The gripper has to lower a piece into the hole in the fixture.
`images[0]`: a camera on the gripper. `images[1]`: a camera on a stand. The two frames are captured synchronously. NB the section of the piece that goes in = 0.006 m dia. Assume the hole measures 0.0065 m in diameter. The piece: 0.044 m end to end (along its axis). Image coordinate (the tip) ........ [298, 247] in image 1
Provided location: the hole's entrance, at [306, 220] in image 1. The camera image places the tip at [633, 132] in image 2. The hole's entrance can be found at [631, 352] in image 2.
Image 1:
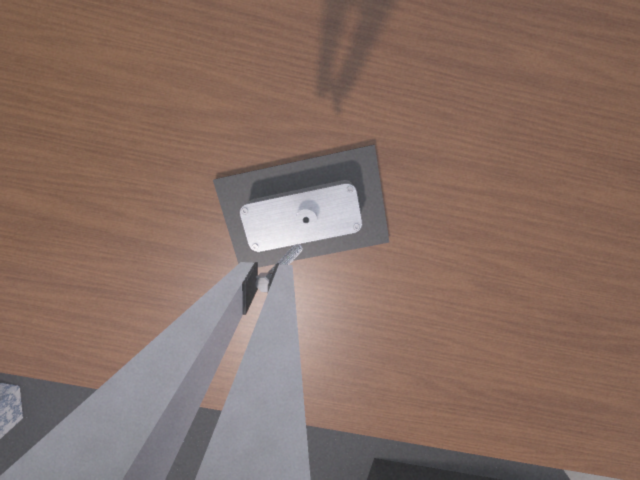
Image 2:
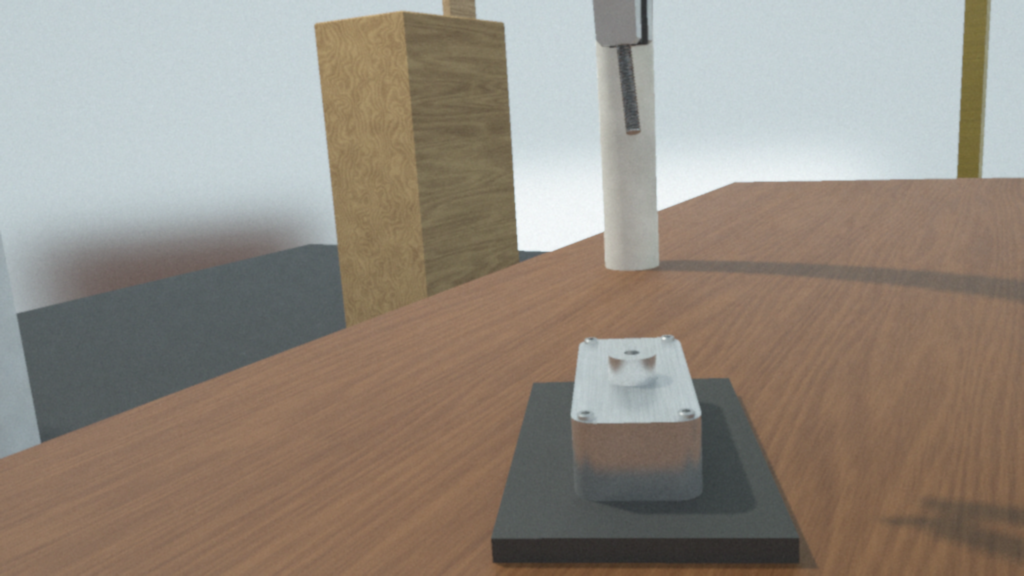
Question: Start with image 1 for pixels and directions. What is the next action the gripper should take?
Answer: Swing the piece's rear end 19 degrees right and 8 degrees up in the image, pivoting on its tip. Shift the piece 4 mm down in the image. Then guide it straight in.
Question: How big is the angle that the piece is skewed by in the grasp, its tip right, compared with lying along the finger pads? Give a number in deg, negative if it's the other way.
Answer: 19
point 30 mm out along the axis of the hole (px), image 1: [303, 229]
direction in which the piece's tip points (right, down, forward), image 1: [0.35, -0.41, 0.84]
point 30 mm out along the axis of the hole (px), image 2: [629, 280]
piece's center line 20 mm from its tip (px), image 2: [627, 83]
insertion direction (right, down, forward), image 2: [0.06, 0.98, 0.21]
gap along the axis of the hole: 88 mm
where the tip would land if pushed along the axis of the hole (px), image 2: [640, 353]
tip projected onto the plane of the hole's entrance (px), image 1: [306, 216]
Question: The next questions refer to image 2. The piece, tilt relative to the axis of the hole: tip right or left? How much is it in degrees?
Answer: 4 degrees right
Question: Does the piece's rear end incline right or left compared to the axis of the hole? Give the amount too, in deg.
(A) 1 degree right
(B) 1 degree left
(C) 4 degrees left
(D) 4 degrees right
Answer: C
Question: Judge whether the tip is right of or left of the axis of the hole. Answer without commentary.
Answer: right
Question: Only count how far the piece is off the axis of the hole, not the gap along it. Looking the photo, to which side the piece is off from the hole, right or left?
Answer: Right
